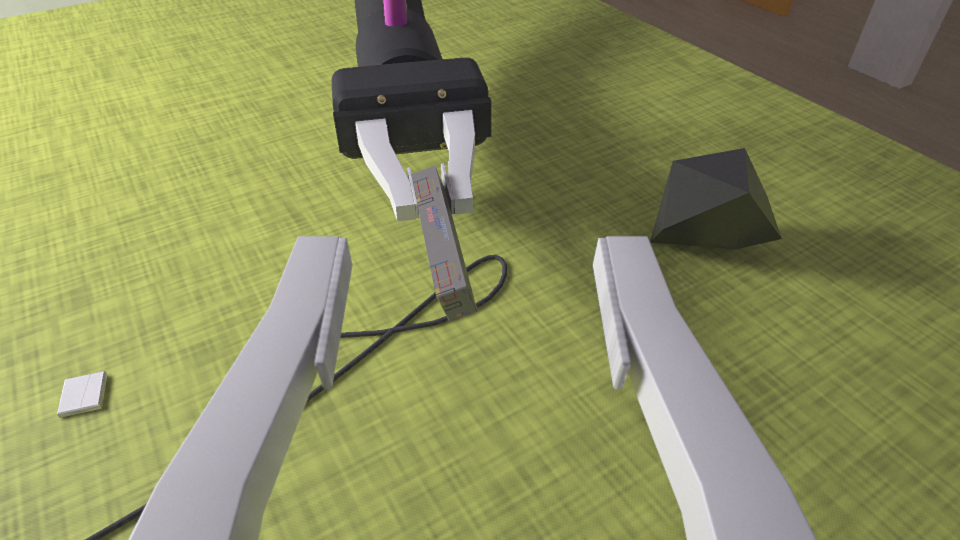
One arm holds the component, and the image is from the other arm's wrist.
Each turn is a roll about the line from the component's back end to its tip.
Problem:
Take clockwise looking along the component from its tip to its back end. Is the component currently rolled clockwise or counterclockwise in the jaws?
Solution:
counterclockwise
